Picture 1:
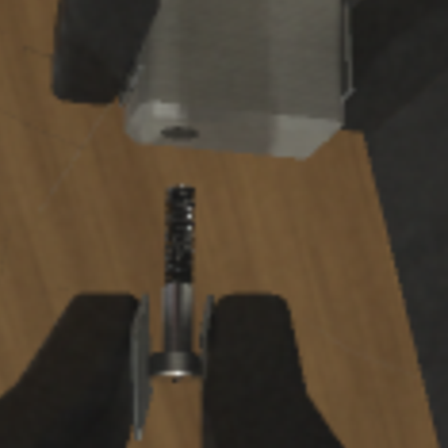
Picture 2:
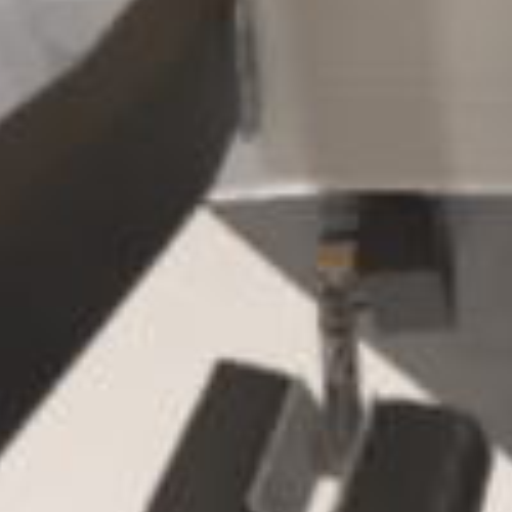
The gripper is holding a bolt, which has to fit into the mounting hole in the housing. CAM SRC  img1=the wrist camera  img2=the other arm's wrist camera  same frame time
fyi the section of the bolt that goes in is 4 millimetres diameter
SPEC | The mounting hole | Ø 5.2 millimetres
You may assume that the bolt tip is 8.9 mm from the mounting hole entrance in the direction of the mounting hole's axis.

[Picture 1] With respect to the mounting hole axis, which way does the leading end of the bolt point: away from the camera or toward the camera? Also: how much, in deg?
0 deg

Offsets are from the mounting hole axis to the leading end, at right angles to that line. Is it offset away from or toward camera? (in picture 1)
Toward

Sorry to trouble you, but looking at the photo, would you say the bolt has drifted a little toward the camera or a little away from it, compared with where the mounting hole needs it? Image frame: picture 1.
toward
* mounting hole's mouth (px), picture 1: (180, 133)
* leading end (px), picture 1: (180, 188)
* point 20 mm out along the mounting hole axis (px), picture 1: (176, 278)
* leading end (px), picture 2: (333, 258)
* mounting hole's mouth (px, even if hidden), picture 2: (339, 158)
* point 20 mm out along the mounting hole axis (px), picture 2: (350, 331)
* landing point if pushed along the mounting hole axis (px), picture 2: (328, 177)
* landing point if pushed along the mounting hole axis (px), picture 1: (182, 124)
